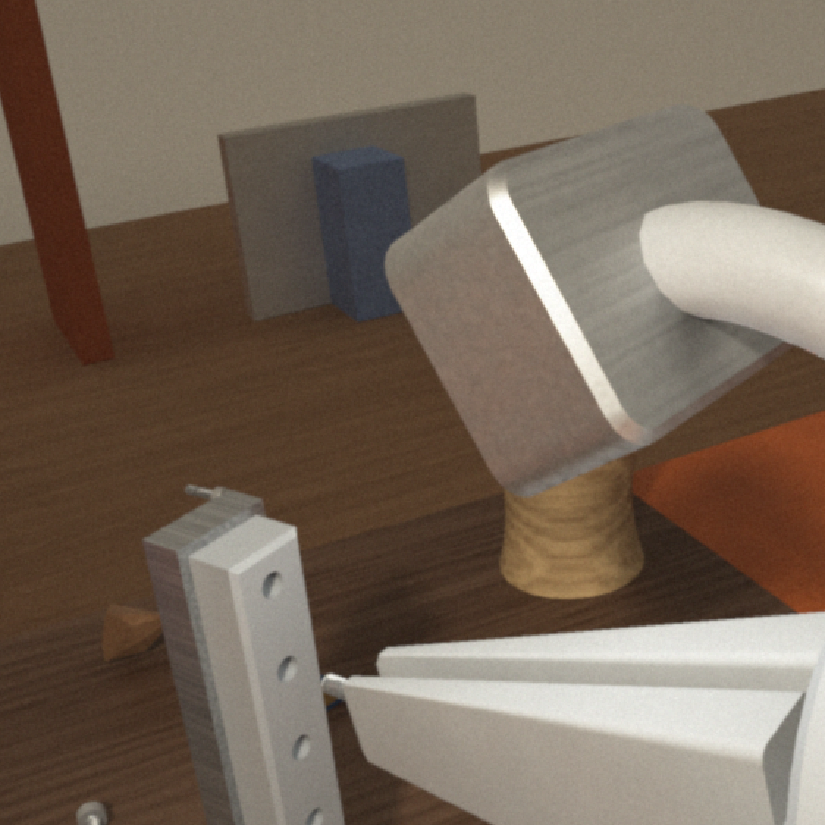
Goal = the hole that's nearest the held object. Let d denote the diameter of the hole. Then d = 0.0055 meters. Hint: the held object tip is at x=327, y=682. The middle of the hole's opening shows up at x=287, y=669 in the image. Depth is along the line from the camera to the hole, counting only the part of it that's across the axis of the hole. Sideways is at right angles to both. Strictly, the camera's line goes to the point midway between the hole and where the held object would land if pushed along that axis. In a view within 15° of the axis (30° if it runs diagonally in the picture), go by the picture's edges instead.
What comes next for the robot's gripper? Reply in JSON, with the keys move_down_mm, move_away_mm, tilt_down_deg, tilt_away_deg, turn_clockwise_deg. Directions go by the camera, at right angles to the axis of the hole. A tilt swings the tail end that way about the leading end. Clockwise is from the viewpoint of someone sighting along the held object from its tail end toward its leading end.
{"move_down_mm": 0.4, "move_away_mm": -0.5, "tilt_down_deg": 0, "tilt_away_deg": 0, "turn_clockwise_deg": 0}
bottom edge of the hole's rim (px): x=282, y=682
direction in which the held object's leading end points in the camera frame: [-0.82, -0.18, 0.54]
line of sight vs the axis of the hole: 51.5°
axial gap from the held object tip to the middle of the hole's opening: 10.1 mm
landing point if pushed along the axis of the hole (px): x=289, y=668
